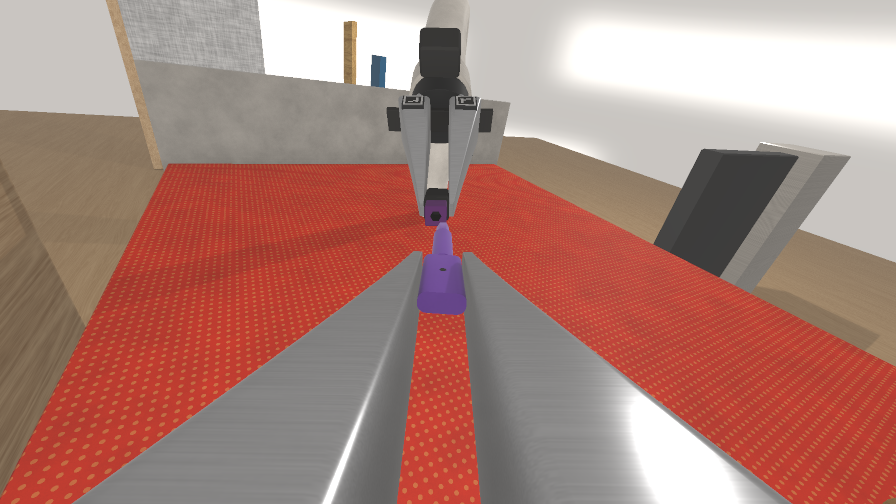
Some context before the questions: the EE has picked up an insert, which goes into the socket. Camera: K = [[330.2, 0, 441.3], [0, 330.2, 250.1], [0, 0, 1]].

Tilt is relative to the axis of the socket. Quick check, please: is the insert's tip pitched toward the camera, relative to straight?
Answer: No

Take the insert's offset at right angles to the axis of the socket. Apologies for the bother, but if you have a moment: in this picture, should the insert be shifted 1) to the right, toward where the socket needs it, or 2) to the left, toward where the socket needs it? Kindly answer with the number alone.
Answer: 2

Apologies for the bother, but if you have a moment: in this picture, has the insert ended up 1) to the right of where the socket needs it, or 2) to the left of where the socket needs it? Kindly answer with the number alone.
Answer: 1
